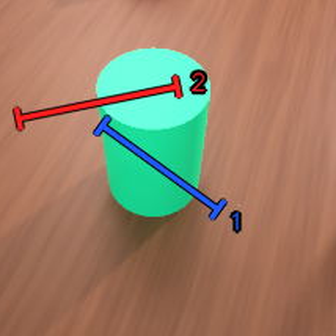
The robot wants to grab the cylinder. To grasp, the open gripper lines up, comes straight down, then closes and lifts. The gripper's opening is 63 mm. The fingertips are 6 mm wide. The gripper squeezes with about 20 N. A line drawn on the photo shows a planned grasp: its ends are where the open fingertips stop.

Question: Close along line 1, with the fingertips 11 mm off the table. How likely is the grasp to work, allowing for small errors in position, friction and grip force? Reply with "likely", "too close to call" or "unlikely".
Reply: likely
